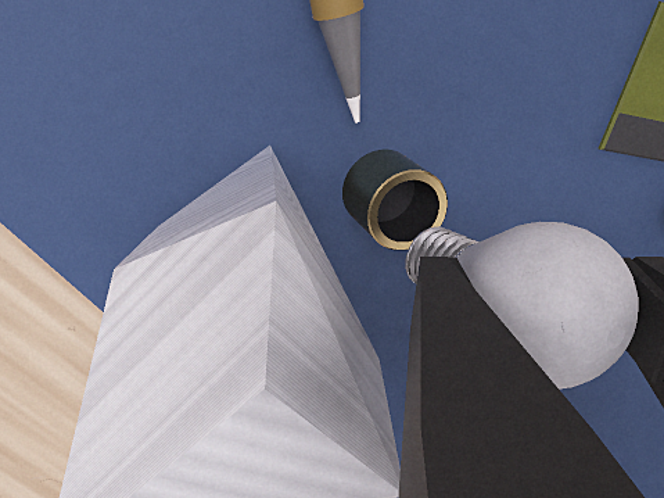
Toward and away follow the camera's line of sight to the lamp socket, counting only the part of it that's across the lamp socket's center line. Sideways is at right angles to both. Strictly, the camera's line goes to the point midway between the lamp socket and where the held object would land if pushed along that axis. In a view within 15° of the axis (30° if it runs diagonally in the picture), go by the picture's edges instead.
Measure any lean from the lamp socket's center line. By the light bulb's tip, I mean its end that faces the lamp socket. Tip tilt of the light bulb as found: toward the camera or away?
As found, the tip is tilted 8.7° toward the camera.
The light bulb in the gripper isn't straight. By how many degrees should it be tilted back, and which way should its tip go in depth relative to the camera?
8.7°, tip away from the camera
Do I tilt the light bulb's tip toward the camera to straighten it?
No.
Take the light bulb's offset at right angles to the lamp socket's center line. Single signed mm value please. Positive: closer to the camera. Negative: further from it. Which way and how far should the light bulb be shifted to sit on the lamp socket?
3.2
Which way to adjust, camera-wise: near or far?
Near.
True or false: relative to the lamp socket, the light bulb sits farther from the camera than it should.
True
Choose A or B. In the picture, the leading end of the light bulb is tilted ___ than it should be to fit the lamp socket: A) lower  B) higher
A
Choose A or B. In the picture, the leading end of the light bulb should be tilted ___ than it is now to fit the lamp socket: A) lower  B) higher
B
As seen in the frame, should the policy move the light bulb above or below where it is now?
Above
